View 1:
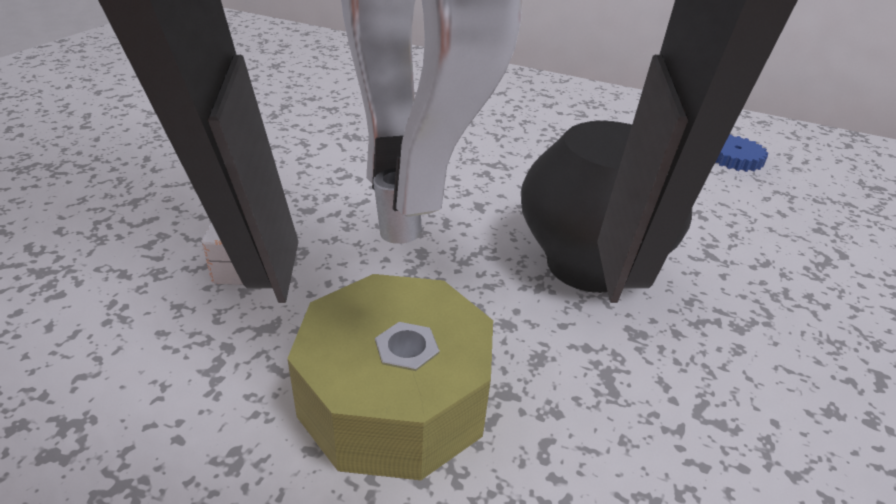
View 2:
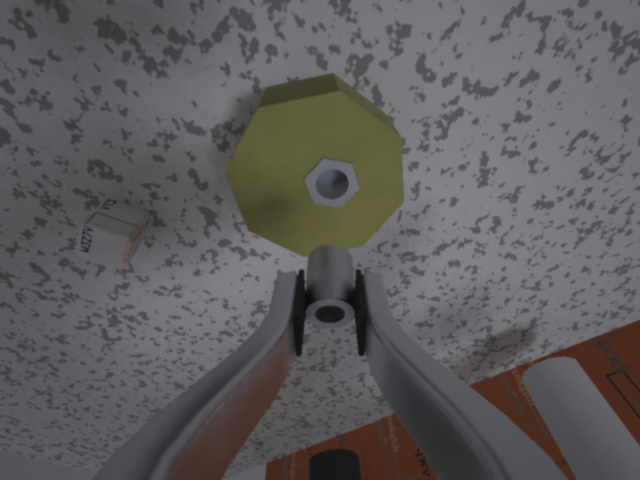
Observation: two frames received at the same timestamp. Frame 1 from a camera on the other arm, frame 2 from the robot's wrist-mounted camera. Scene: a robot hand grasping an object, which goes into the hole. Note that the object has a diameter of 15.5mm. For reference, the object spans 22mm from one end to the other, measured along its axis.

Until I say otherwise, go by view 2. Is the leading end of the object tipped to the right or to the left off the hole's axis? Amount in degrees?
right, 4°

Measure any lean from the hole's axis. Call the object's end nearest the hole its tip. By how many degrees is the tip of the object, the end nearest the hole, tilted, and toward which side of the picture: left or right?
4° to the right

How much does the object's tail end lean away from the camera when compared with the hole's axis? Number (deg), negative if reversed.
4

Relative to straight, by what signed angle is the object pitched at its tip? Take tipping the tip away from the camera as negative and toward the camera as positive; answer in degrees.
+4°
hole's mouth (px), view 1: (407, 343)
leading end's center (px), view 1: (401, 231)
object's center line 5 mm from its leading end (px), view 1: (399, 220)
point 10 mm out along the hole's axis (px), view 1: (407, 326)
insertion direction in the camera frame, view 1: [-0.05, 0.80, 0.60]
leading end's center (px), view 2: (329, 260)
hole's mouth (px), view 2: (332, 184)
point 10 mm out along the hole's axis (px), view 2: (333, 195)
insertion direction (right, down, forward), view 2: [-0.06, -0.61, 0.79]
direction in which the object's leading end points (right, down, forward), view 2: [0.00, -0.67, 0.75]
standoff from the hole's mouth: 54.7 mm
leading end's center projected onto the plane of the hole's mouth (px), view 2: (322, 186)
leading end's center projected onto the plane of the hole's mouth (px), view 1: (400, 337)
